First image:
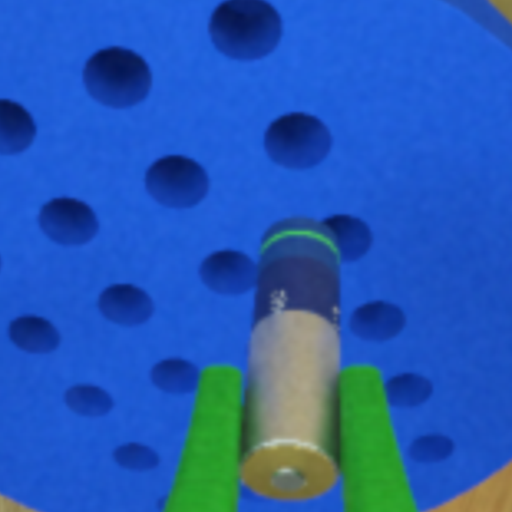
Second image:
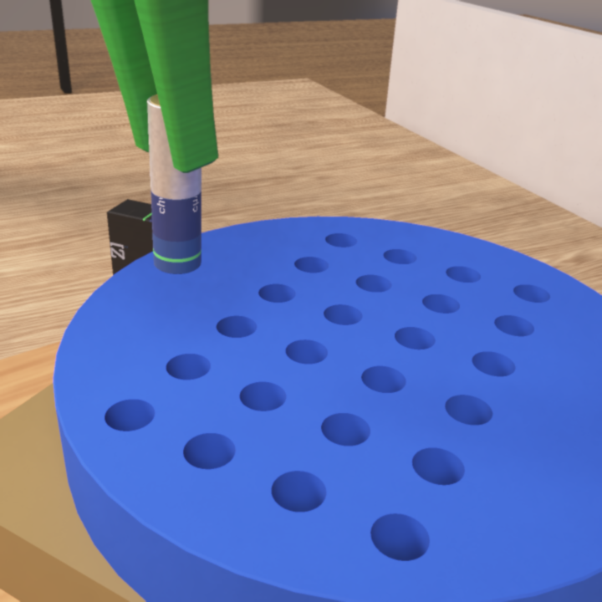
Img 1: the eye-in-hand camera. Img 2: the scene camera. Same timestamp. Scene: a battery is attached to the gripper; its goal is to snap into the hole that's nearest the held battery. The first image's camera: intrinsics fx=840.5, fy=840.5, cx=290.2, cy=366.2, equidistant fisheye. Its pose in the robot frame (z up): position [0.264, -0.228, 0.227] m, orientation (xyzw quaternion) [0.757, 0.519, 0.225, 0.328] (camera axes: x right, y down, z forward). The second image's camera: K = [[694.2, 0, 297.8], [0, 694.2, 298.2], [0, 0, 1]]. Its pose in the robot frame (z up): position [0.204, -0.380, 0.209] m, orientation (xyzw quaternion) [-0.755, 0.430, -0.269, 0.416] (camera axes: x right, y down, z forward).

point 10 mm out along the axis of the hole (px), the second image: (187, 341)
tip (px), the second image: (177, 263)
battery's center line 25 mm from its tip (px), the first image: (294, 345)
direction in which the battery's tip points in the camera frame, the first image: [0.04, -0.73, 0.68]
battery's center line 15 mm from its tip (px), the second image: (176, 218)
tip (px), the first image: (299, 246)
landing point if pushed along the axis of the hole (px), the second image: (182, 368)
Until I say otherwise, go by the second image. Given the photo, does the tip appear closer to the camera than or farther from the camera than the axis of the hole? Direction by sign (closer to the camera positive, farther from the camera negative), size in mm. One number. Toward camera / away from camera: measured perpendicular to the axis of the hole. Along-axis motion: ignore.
1.1
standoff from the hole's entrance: 39.8 mm
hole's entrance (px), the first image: (297, 142)
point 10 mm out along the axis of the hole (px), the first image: (298, 166)
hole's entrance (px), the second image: (188, 366)
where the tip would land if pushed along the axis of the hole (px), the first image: (298, 133)
